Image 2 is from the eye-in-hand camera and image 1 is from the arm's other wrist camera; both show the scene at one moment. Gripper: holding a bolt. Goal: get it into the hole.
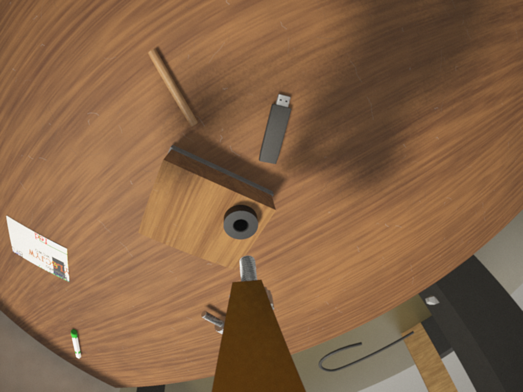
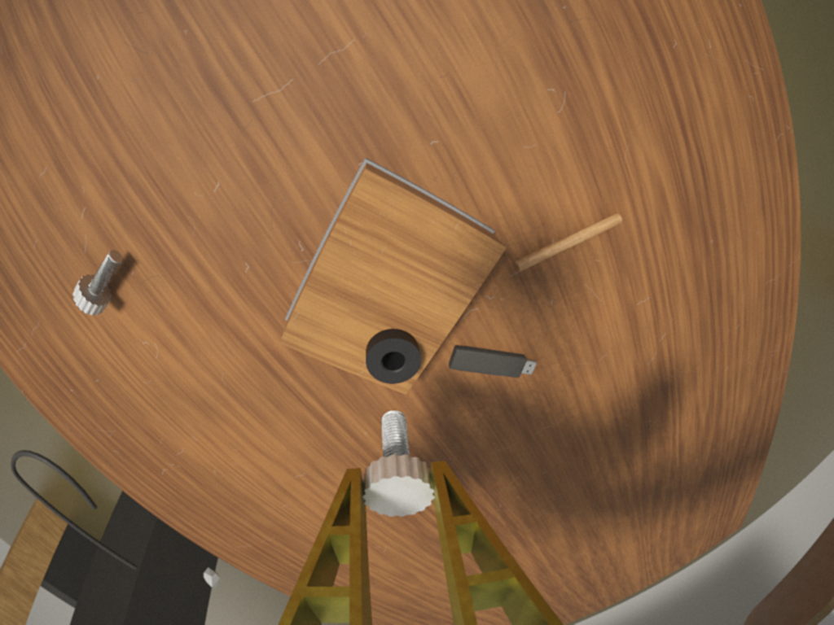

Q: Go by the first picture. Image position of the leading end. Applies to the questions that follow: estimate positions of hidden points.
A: (247, 260)
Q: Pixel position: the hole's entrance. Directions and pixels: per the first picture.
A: (240, 225)
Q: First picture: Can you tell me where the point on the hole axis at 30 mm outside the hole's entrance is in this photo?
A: (242, 259)
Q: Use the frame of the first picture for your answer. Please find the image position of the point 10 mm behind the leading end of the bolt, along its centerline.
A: (248, 274)
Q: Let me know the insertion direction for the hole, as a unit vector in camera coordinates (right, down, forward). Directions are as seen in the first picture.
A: [-0.10, -0.47, 0.88]
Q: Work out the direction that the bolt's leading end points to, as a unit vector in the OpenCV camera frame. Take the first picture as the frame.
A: [-0.10, -0.49, 0.87]
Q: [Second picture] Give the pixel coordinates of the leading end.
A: (393, 418)
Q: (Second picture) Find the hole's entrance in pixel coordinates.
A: (393, 362)
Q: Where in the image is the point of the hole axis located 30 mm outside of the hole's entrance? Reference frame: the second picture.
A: (399, 414)
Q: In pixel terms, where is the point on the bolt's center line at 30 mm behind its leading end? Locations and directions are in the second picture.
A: (398, 492)
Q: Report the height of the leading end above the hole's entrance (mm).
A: 29.2 mm
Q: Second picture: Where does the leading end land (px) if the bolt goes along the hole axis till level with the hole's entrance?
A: (389, 367)
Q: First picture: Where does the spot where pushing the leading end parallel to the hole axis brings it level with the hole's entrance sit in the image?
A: (244, 227)
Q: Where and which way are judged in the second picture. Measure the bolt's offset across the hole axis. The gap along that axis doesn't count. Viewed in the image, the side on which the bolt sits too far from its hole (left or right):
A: Left
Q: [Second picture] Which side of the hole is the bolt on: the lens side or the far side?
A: the far side
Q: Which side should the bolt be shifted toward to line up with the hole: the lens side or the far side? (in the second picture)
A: the lens side
